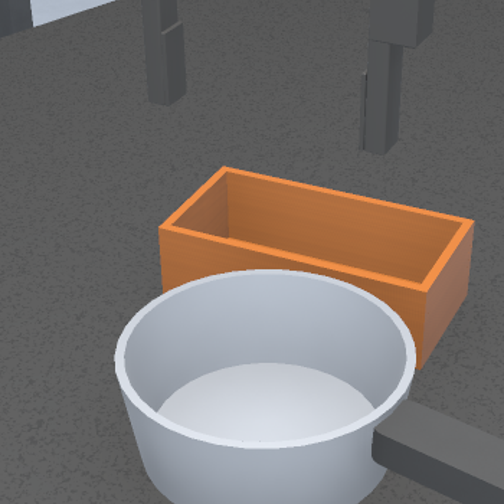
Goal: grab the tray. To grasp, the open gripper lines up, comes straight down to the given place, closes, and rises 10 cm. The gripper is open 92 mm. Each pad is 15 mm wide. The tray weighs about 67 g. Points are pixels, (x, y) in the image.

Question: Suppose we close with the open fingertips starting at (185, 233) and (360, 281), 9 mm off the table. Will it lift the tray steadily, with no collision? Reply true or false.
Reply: true
